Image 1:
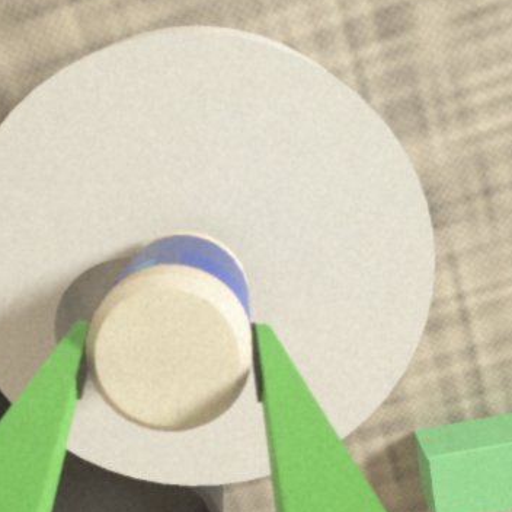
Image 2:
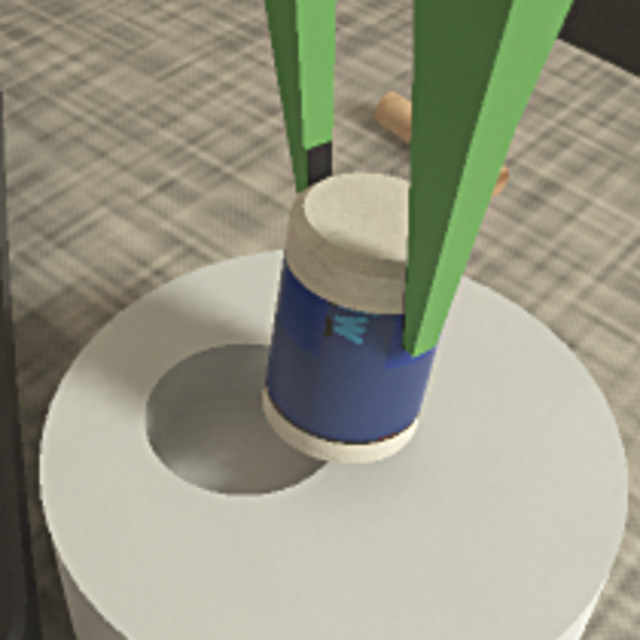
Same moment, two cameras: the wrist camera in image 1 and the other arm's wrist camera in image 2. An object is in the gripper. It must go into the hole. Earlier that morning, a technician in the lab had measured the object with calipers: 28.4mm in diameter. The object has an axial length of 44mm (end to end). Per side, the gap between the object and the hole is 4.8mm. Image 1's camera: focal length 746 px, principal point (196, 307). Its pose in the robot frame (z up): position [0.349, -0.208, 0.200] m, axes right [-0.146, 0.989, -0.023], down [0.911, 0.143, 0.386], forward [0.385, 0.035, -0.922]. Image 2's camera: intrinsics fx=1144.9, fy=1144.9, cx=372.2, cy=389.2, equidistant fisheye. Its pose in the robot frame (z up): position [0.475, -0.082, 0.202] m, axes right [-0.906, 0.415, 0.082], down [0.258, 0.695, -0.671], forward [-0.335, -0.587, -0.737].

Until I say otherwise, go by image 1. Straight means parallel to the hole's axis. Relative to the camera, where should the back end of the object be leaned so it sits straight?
Away from the camera
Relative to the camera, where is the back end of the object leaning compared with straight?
Toward the camera
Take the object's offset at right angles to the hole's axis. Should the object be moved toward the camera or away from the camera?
away from the camera
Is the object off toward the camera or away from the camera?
toward the camera
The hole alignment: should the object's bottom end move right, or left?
left
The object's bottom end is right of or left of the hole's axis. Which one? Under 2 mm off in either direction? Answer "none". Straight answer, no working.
right
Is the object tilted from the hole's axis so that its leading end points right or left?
right
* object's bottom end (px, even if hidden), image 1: (185, 292)
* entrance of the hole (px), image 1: (133, 332)
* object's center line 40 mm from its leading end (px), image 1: (169, 350)
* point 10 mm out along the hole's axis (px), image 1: (129, 351)
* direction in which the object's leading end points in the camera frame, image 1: [0.05, -0.27, 0.96]
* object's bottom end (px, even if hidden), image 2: (339, 414)
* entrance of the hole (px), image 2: (244, 415)
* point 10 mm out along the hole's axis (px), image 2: (244, 379)
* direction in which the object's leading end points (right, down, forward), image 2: [-0.17, 0.73, 0.66]
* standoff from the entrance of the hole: 5.8 mm
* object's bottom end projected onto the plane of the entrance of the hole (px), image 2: (337, 435)
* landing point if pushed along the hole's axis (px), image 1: (186, 282)
